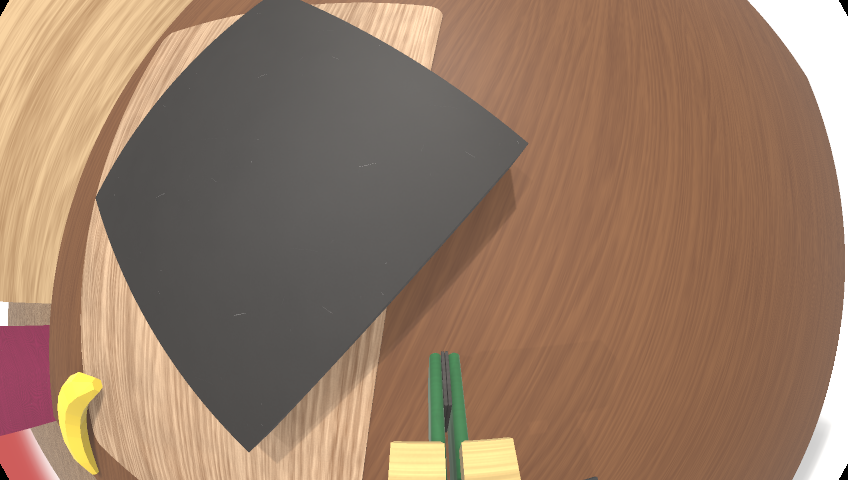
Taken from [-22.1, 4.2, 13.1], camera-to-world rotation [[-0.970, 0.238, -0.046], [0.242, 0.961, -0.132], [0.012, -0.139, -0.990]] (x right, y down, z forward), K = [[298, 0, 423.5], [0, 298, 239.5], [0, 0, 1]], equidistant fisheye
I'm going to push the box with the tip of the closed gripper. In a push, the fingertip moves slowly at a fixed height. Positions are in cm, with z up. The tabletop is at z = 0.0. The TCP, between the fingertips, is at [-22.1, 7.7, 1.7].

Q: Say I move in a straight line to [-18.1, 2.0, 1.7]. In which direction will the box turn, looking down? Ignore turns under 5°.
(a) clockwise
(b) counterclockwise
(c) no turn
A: c

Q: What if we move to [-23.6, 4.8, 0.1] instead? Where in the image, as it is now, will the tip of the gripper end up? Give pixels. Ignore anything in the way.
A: [456, 288]

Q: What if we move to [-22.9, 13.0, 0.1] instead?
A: [480, 449]
